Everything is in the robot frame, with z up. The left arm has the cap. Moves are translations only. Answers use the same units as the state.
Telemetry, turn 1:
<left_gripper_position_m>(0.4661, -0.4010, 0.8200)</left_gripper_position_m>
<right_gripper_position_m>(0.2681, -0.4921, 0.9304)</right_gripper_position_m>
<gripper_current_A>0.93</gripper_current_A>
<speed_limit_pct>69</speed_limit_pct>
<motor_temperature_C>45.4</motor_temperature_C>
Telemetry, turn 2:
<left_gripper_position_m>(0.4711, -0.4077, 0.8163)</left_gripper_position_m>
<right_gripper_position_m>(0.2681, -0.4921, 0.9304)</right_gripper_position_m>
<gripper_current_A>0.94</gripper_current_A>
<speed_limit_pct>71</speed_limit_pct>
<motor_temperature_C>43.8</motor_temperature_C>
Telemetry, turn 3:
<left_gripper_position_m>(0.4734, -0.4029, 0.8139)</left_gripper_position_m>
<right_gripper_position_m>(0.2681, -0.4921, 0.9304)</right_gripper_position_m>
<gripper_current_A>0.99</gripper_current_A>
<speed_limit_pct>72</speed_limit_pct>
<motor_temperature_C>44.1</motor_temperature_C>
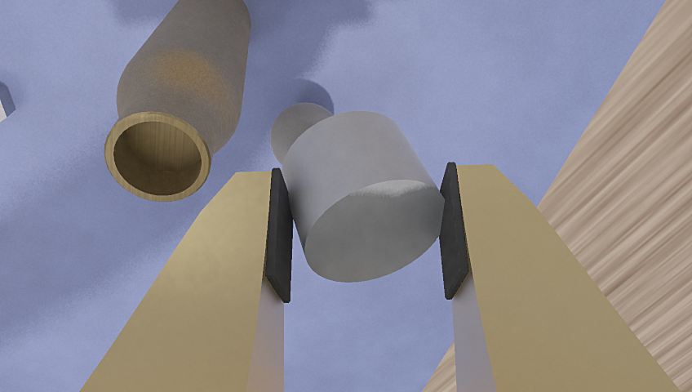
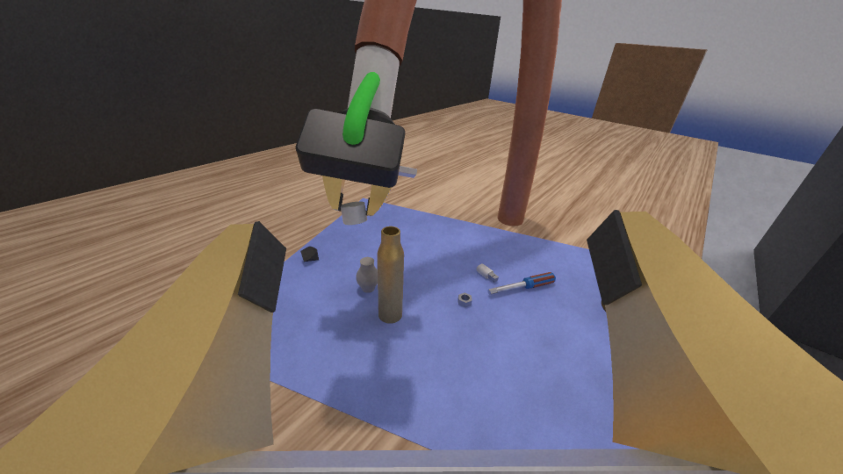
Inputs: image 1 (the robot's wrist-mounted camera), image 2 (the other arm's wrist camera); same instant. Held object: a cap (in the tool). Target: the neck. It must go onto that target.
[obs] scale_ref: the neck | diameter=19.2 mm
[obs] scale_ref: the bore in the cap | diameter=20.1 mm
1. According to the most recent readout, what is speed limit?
72%

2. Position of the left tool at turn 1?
(0.4661, -0.4010, 0.8200)
